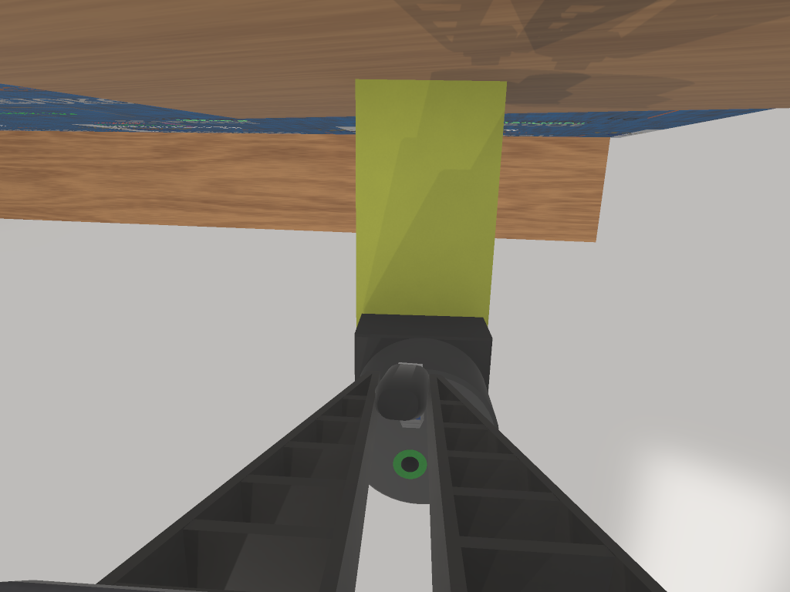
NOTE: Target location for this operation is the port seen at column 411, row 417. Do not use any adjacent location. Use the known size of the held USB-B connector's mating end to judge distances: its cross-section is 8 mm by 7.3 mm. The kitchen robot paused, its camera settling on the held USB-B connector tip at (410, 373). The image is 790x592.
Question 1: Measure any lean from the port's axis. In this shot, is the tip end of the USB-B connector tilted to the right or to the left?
It's tilted to the right.
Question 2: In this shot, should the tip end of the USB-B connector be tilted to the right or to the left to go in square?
It should be tilted to the left.
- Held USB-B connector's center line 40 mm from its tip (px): (399, 402)
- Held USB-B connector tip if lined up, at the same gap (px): (411, 424)
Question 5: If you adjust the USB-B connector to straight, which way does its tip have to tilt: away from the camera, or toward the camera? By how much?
Toward the camera, 15 degrees
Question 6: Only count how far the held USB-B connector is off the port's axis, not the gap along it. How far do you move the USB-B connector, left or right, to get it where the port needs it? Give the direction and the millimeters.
1 mm right
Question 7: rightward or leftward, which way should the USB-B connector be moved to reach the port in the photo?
rightward
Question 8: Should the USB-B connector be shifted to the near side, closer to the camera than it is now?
No
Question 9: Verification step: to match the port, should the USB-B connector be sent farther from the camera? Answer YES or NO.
YES
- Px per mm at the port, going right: 2.8
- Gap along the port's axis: 5 mm
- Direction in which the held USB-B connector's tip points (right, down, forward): [0.10, -0.01, 0.99]
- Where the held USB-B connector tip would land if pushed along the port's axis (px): (410, 368)
